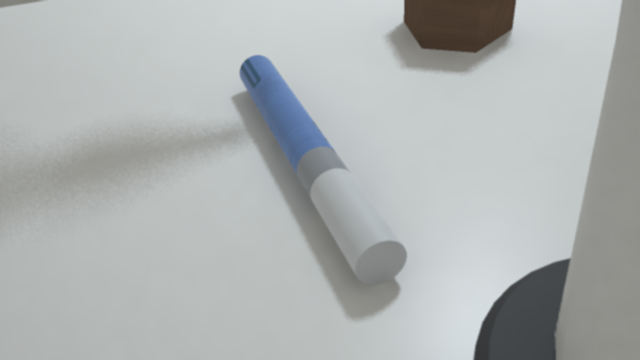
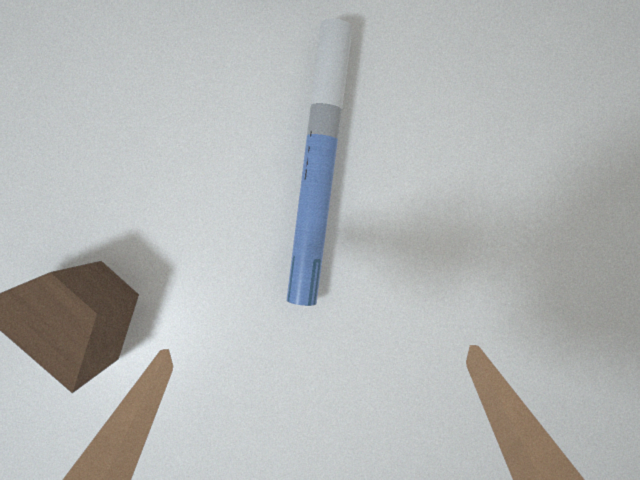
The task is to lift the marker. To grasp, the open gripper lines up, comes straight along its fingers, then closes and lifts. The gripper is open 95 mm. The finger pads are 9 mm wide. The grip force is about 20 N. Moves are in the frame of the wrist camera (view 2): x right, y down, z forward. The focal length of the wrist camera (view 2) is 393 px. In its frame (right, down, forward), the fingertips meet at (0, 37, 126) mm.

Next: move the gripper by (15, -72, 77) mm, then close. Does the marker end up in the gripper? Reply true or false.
true

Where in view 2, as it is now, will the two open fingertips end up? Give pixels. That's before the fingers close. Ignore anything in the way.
(257, 172) and (440, 170)

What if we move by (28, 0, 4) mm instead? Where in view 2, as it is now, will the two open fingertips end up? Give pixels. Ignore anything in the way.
(260, 353) and (546, 349)
